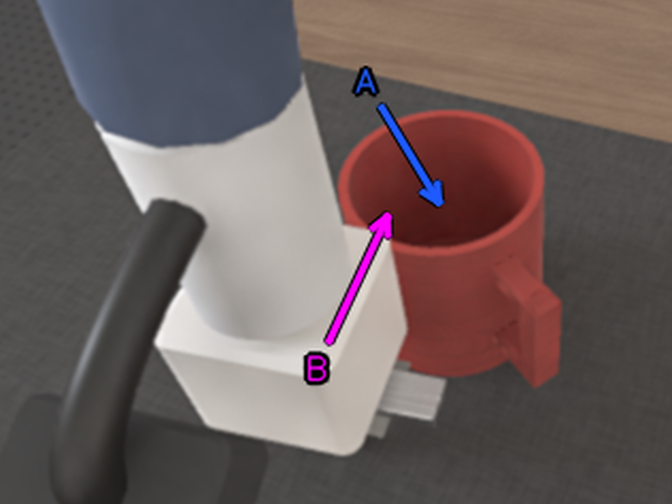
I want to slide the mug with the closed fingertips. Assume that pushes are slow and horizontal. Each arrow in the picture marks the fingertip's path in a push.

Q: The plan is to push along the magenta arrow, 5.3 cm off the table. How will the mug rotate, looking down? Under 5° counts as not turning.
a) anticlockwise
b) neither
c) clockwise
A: c
